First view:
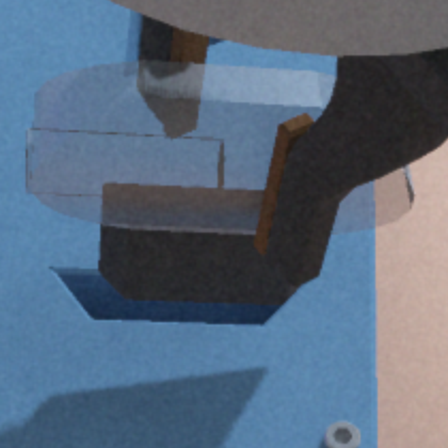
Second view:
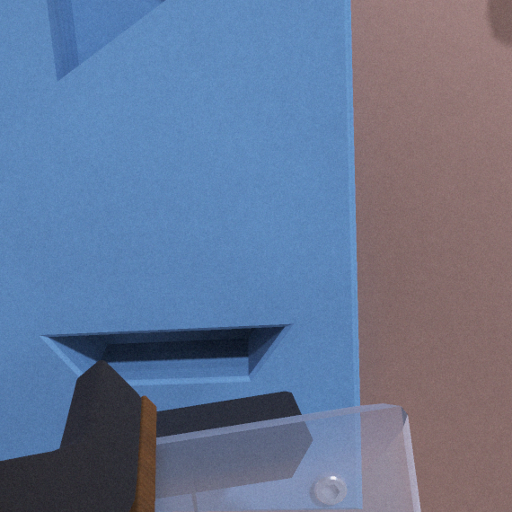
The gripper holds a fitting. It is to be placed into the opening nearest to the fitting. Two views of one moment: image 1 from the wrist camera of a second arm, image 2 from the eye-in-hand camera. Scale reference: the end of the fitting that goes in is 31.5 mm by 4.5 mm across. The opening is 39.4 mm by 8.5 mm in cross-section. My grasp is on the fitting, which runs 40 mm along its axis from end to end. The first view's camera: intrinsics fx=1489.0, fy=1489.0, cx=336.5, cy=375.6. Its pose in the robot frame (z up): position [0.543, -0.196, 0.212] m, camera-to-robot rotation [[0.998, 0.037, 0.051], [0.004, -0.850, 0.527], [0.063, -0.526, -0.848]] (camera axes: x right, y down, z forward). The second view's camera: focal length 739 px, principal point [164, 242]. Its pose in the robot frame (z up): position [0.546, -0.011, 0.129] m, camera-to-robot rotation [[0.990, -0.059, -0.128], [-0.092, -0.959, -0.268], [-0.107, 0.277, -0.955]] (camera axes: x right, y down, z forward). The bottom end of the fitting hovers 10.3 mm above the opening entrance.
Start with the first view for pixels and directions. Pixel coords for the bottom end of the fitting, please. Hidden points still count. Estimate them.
[204, 292]
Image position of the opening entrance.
[179, 297]
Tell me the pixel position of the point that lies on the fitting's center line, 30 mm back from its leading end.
[225, 141]
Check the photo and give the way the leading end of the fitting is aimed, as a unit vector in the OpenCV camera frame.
[-0.16, 0.63, 0.76]
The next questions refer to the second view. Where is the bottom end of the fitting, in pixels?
[190, 419]
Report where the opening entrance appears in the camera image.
[166, 357]
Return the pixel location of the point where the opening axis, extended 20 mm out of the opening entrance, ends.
[151, 418]
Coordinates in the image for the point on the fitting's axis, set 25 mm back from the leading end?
[193, 497]
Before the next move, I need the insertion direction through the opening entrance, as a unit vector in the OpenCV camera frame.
[0.11, -0.28, 0.96]
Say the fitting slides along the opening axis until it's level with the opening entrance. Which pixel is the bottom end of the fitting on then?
[195, 388]
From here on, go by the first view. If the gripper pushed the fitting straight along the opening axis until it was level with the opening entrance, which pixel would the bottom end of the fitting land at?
[204, 329]
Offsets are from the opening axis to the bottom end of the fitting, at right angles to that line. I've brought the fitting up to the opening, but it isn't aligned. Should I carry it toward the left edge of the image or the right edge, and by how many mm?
The left edge, 3.9 mm
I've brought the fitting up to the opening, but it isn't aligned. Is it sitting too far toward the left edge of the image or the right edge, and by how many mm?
The right edge, 3.9 mm
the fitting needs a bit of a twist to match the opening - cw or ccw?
cw
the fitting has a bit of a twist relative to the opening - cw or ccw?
ccw
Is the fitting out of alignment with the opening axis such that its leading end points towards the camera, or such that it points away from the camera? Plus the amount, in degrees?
Towards, 7°
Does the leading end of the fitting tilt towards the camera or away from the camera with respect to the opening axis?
Towards
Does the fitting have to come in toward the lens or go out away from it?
out
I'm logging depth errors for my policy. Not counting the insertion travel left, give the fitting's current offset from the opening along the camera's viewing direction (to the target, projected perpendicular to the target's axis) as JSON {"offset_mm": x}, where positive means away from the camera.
{"offset_mm": -6.2}
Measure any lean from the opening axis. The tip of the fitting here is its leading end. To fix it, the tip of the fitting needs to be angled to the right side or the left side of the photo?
It needs to be angled to the right side.
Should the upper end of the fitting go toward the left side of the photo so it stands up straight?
Yes
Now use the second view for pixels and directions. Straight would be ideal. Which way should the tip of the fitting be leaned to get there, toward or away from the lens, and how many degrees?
Toward the lens, 9°
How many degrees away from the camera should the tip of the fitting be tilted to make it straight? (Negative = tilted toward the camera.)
-9°
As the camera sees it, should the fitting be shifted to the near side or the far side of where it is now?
the near side
